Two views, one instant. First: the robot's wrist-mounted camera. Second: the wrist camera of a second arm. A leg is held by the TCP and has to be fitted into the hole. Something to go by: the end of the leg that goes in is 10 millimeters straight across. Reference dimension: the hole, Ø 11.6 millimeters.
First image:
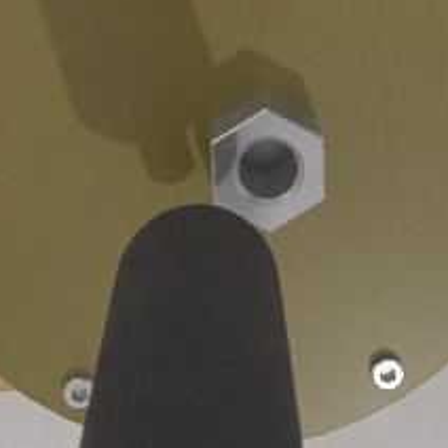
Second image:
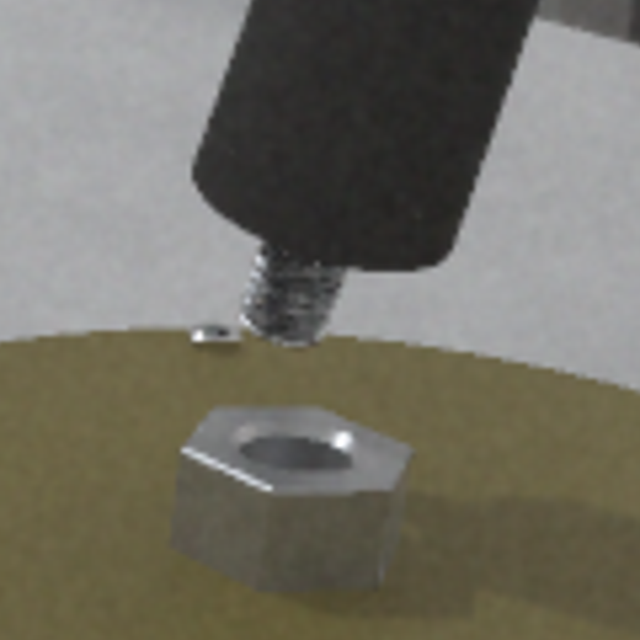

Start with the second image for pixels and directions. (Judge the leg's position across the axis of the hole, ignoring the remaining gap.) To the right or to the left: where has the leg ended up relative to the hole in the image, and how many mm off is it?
To the left, 4 mm
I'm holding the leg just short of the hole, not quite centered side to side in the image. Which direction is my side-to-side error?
Leftward.
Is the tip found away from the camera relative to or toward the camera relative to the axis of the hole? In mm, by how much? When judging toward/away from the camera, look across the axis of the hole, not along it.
Away, 21 mm
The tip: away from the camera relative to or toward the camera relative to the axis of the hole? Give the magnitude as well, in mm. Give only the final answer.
Away, 21 mm
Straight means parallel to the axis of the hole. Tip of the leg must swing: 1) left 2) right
2
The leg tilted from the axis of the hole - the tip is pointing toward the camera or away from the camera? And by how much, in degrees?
Away, 8 degrees
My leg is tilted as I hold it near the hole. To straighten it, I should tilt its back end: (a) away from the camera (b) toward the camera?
a
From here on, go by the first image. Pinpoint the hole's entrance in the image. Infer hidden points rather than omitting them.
[268, 171]
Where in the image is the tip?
[198, 270]
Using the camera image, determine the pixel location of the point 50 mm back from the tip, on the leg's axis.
[195, 345]
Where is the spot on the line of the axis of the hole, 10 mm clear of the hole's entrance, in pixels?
[272, 191]
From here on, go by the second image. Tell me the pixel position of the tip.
[279, 326]
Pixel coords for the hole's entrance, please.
[298, 446]
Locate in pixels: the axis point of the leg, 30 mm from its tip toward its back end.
[367, 76]
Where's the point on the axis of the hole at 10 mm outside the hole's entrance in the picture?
[310, 354]
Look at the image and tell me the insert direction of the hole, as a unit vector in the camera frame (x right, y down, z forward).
[-0.06, 0.92, 0.39]
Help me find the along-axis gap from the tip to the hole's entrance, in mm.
5 mm
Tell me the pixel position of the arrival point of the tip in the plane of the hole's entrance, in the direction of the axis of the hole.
[273, 373]
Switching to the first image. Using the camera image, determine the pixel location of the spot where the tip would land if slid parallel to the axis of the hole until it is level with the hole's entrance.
[197, 258]
